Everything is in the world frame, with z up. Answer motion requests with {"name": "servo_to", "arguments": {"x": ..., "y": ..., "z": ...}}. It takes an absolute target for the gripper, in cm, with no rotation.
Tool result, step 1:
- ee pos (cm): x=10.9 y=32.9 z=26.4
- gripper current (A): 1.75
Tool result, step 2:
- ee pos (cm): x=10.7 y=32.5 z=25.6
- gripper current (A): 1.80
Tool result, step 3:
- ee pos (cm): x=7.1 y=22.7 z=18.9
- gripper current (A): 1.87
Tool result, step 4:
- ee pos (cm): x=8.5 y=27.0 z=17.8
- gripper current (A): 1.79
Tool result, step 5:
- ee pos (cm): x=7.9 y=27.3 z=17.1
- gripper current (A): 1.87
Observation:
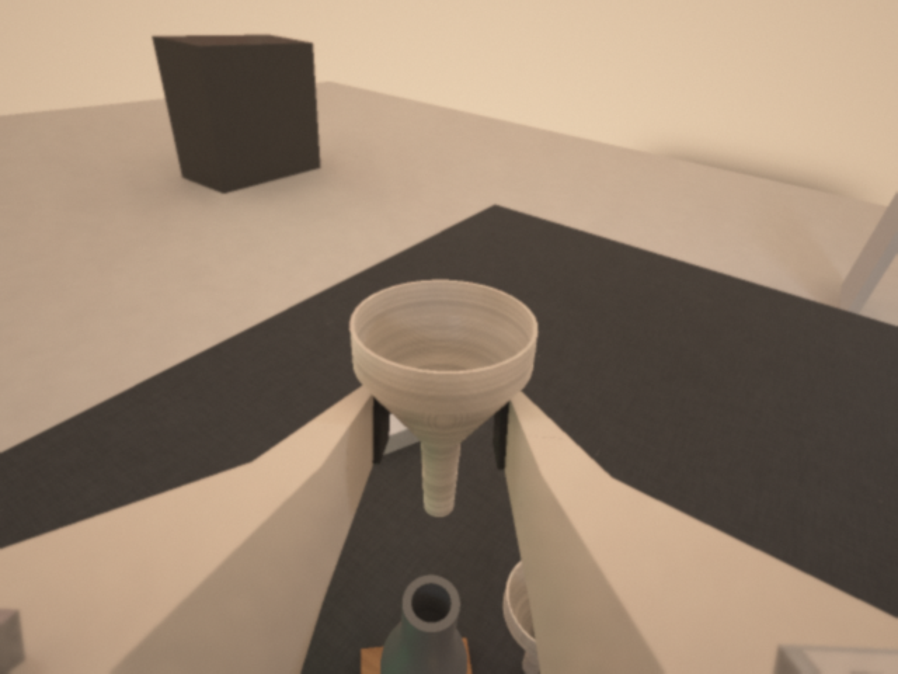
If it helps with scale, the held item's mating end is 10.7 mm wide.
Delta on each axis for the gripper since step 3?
x=0.8 y=4.6 z=-1.8

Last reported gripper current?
1.87 A
